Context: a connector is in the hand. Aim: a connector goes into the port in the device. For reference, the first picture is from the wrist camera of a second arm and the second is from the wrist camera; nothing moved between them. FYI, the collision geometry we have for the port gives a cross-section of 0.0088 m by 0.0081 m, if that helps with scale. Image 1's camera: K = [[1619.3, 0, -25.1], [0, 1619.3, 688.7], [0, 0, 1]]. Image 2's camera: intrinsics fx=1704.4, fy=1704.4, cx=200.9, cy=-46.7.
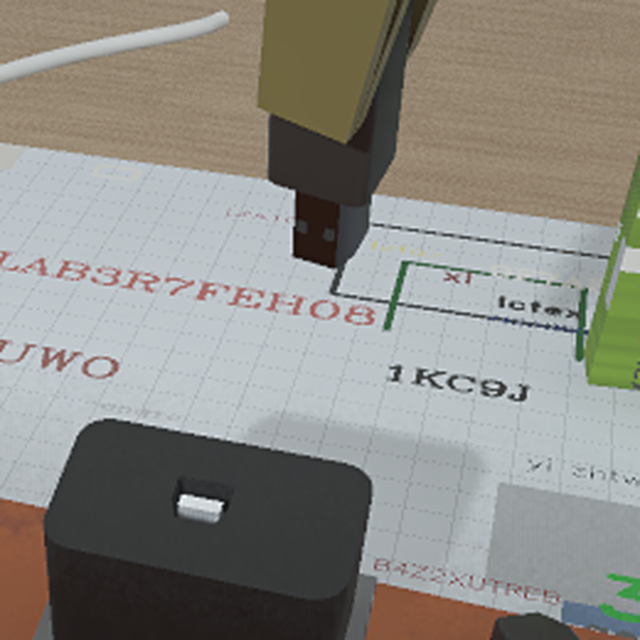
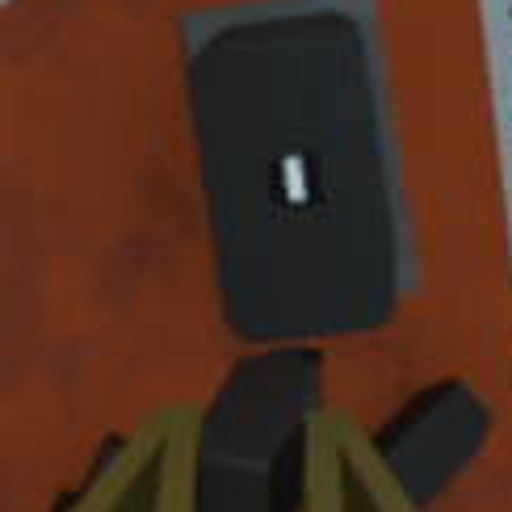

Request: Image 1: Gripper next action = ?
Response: Swing the connector's tail end 2° to the right and 5° further from the camera, pivoting on its tip. Turn it 11° anticlockwise, as seen from its tail end. Shift the connector 14 mm to the left and 2 mm further from the camera. Then slide it straight in.
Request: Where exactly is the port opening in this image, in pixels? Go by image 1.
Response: [200, 500]
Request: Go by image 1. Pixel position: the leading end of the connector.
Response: [325, 244]
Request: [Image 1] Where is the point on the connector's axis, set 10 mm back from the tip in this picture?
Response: [330, 182]
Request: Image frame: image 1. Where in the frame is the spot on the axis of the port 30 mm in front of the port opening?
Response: [206, 357]
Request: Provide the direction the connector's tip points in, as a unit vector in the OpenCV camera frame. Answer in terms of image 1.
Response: [0.14, 0.49, 0.86]
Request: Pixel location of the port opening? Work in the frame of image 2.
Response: [294, 179]
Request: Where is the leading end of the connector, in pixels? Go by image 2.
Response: [292, 377]
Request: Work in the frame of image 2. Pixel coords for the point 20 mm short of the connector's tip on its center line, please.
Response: [266, 432]
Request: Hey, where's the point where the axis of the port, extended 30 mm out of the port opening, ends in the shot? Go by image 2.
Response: [282, 223]
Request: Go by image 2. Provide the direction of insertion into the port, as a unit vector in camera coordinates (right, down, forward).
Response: [0.11, -0.06, 0.99]
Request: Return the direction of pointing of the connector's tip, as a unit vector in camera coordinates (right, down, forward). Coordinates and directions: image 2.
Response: [0.20, -0.06, 0.98]
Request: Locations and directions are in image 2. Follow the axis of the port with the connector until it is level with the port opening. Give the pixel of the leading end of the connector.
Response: [310, 271]
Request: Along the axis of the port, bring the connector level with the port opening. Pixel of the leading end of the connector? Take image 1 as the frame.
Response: [293, 517]
